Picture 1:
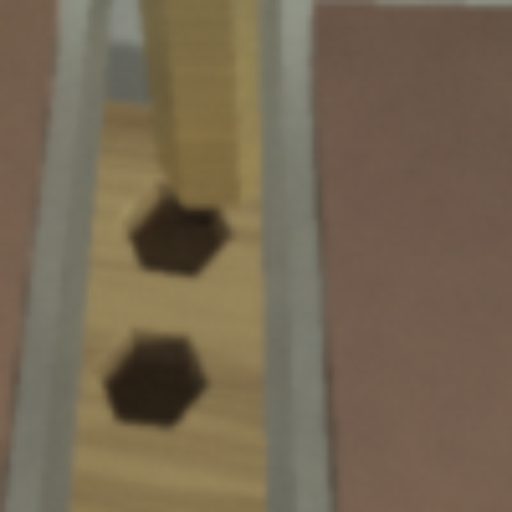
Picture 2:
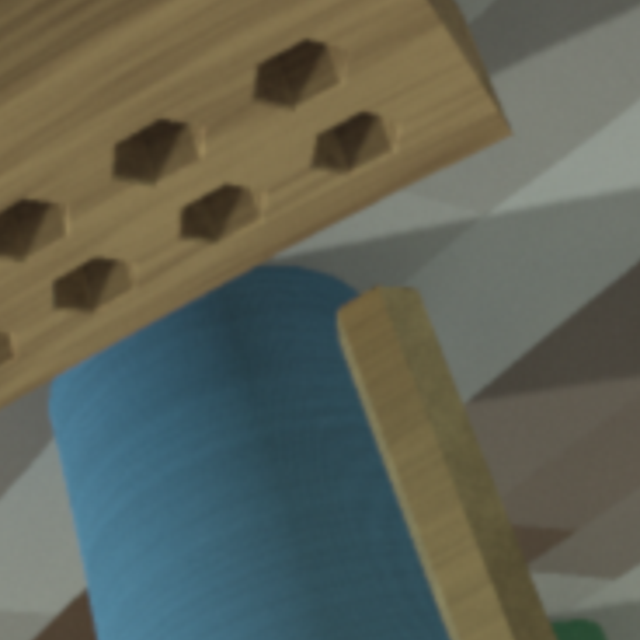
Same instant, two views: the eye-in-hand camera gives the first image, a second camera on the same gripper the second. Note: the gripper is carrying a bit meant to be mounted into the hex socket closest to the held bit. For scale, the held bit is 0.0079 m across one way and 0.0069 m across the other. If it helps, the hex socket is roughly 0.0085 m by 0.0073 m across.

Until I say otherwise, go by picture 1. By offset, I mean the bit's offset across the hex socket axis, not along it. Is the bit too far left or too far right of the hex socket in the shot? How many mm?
Right, 3.0 mm
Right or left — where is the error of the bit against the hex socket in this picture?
Right
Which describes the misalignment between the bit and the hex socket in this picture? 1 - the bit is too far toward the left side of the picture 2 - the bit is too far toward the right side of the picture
2
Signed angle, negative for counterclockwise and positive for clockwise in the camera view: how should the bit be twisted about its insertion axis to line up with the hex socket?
7°
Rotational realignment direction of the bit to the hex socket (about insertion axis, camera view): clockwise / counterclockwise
clockwise
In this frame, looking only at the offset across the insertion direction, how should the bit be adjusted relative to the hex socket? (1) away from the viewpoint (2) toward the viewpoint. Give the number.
1
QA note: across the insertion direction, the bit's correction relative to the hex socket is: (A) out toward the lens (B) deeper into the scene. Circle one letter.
B
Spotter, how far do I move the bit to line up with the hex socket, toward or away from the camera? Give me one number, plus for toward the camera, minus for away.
-0.9 mm
